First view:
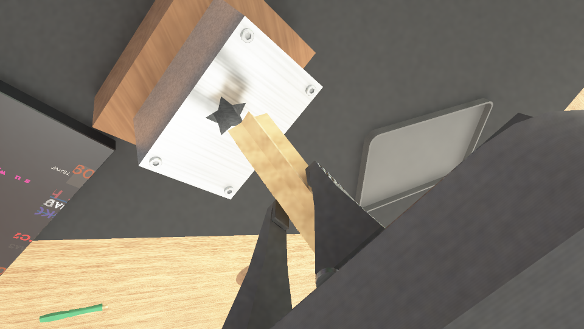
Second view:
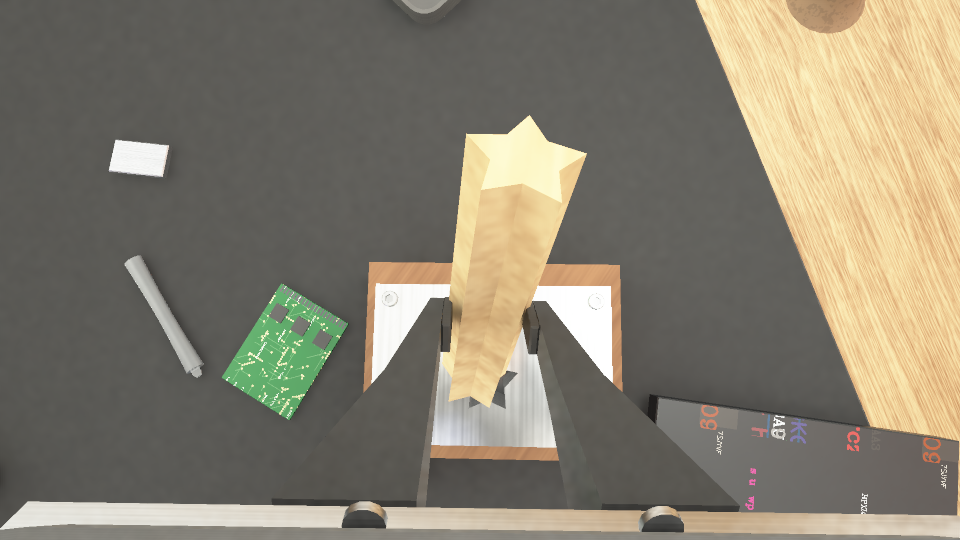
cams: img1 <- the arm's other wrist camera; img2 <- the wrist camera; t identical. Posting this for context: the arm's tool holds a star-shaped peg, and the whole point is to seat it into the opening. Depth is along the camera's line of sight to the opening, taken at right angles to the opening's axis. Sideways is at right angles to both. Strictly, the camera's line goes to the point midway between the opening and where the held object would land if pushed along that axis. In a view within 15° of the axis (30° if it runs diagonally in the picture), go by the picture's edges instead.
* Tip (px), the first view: (247, 126)
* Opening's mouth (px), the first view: (228, 116)
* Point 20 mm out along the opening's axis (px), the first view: (239, 136)
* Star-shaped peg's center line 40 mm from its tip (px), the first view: (297, 193)
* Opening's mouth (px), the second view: (487, 382)
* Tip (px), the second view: (472, 378)
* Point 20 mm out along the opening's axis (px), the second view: (486, 387)
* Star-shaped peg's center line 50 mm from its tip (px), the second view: (491, 299)
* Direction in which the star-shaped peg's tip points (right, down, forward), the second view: [-0.11, 0.55, 0.83]
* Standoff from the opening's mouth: 15.7 mm
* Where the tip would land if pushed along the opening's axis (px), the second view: (474, 374)
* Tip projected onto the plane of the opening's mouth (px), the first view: (237, 111)
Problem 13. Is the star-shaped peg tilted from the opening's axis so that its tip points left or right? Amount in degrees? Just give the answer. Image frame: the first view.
Left, 3.9 degrees
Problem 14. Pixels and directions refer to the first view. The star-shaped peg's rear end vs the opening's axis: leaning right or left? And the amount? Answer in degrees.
Right, 3.9 degrees
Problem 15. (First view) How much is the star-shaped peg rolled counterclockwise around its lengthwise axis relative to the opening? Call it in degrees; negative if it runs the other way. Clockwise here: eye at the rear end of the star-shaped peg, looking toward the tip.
-6.8
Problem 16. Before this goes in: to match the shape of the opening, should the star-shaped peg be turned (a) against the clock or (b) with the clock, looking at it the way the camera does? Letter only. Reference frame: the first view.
a
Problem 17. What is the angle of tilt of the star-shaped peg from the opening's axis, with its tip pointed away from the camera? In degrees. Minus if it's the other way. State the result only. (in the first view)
-27.3
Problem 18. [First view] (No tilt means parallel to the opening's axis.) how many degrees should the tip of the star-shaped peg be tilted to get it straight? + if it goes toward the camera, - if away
-27.3°
